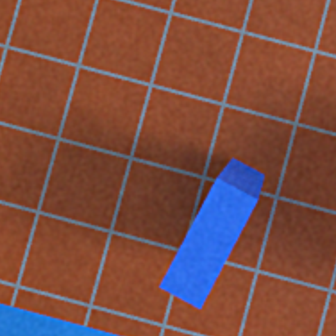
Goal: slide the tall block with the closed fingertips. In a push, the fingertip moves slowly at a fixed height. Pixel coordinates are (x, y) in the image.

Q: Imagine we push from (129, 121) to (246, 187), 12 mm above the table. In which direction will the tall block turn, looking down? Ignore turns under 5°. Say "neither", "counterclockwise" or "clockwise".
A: clockwise
